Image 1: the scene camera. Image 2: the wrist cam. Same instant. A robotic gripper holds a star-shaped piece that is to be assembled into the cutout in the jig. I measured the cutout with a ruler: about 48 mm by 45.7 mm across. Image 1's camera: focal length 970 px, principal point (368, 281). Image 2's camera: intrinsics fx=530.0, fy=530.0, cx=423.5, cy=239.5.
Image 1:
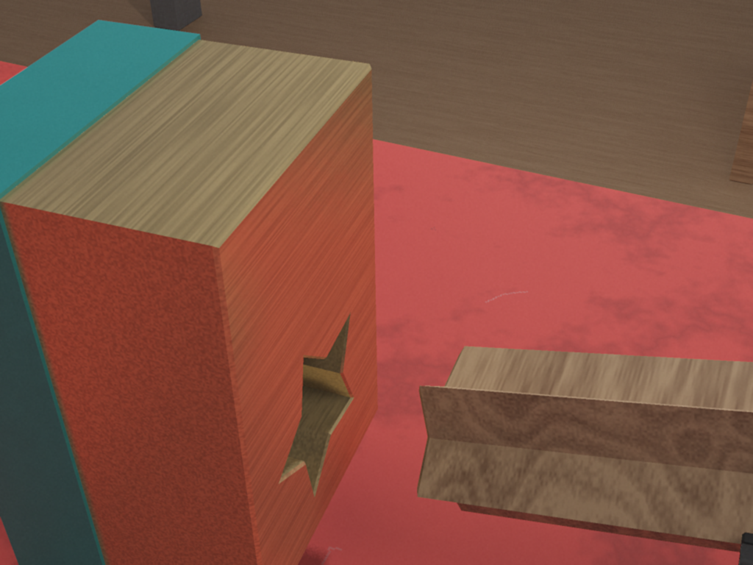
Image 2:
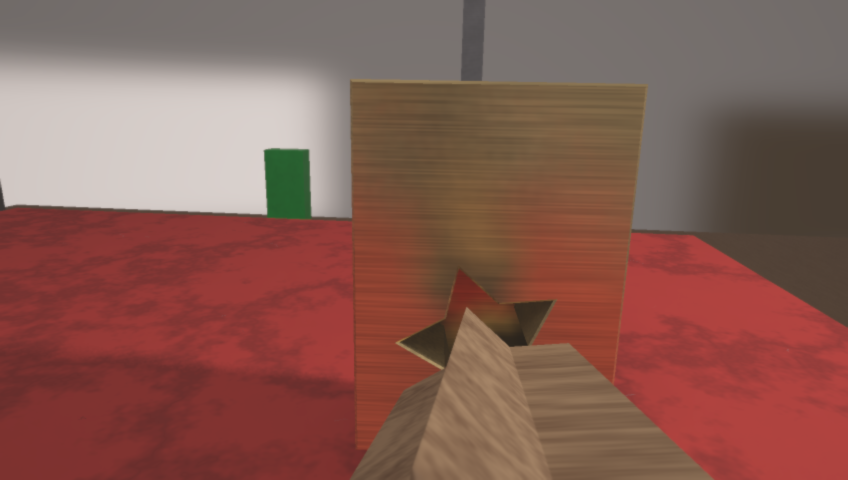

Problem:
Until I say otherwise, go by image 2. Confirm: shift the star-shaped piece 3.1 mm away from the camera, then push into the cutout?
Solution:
No. Swing the star-shaped piece's back end 17° away from the camera, pivoting on its tip. Then make that move, and guide it straight in.
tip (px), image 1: (447, 431)
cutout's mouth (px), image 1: (322, 408)
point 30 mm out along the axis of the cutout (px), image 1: (434, 437)
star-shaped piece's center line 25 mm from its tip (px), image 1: (544, 441)
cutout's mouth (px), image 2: (482, 345)
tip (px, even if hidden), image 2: (493, 393)
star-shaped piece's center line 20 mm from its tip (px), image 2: (495, 417)
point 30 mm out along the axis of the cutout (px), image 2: (491, 397)
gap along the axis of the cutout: 33.2 mm
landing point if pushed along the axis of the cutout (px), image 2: (483, 335)
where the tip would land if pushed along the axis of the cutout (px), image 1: (321, 399)
